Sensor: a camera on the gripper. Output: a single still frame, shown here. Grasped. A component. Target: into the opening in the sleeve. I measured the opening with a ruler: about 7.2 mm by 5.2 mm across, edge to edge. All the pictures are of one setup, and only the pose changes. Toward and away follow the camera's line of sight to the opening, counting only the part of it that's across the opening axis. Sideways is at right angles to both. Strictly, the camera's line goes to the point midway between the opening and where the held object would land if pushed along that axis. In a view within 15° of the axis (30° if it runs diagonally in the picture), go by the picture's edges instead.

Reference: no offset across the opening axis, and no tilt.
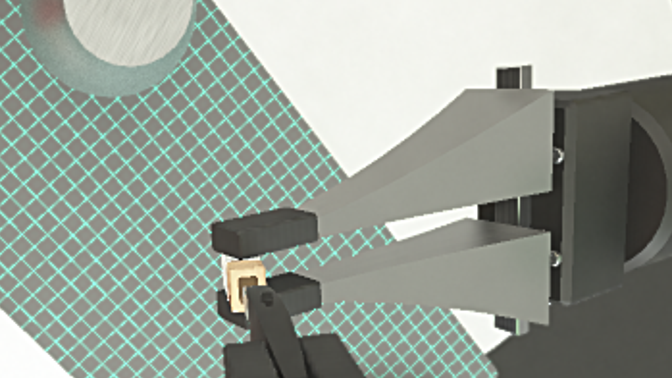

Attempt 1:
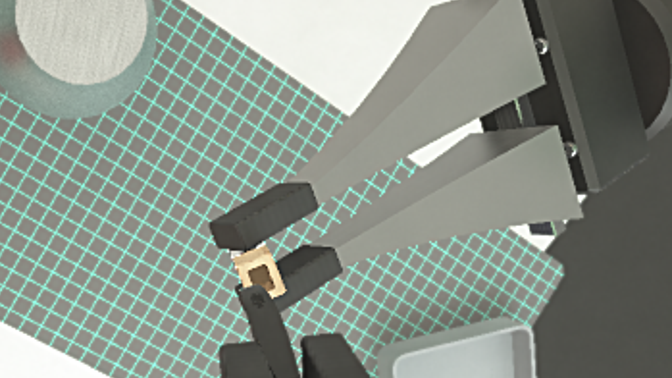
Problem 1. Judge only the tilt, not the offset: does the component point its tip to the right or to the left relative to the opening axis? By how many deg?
0 degrees
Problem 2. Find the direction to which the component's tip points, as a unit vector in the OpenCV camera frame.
[-0.04, -0.24, 0.97]

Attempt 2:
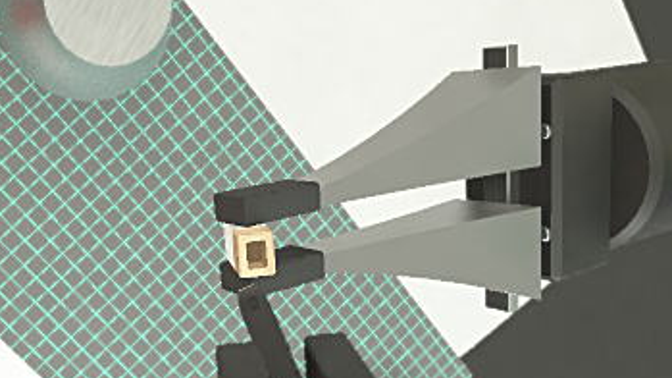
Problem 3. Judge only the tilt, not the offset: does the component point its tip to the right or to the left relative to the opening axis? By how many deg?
Right, 3 degrees
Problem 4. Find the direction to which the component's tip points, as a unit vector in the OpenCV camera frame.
[-0.04, -0.24, 0.97]

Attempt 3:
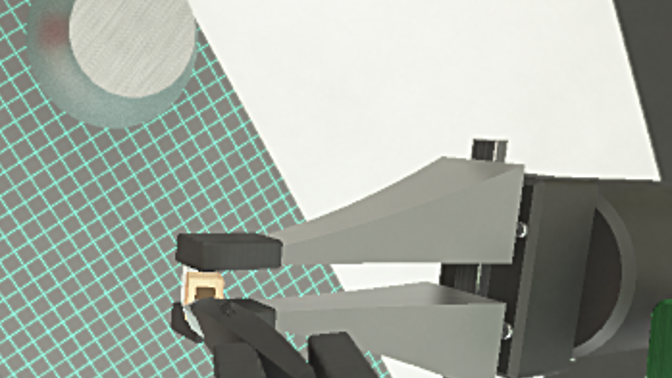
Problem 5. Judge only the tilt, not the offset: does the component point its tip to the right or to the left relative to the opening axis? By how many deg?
Left, 16 degrees
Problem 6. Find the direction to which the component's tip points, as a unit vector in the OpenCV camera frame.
[-0.32, -0.16, 0.93]

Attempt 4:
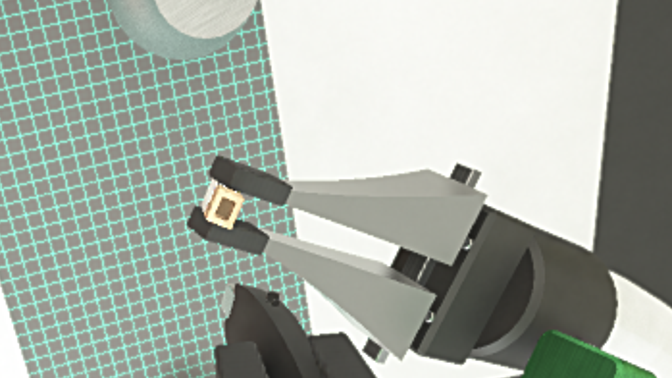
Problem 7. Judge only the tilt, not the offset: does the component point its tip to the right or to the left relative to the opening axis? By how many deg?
Left, 6 degrees
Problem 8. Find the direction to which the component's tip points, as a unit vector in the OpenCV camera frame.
[-0.14, -0.25, 0.96]

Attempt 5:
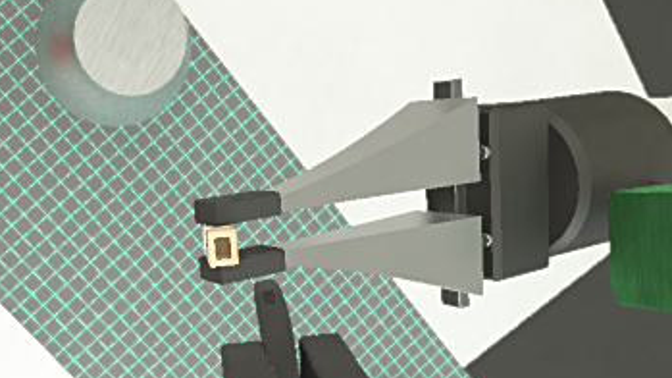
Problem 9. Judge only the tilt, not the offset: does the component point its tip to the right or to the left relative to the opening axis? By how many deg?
Right, 3 degrees
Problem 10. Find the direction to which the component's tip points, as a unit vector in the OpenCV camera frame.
[0.03, -0.28, 0.96]

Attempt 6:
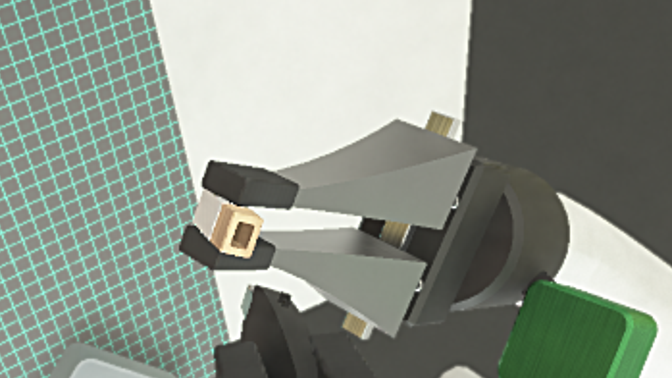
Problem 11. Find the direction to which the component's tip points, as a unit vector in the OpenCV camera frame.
[-0.04, -0.24, 0.97]

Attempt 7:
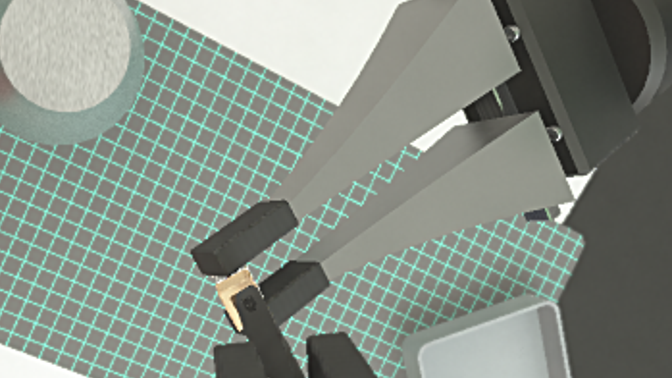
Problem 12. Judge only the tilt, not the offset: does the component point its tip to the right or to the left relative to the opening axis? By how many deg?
0 degrees
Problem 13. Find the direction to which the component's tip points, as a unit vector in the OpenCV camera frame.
[-0.04, -0.24, 0.97]
